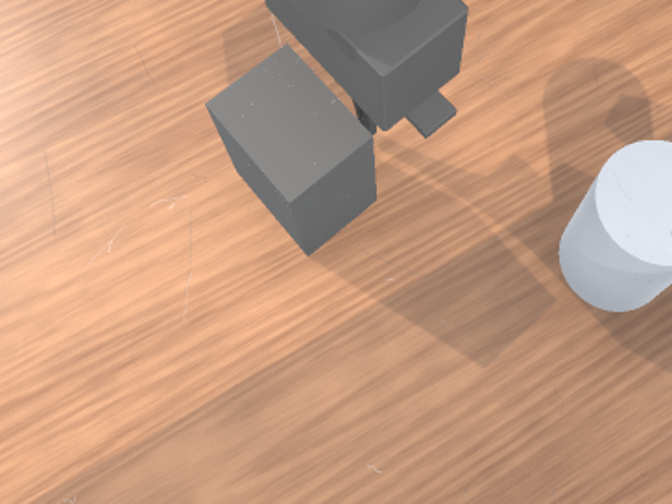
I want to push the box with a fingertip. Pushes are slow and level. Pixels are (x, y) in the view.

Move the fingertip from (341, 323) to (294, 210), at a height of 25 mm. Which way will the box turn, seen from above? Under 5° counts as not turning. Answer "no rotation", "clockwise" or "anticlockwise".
clockwise
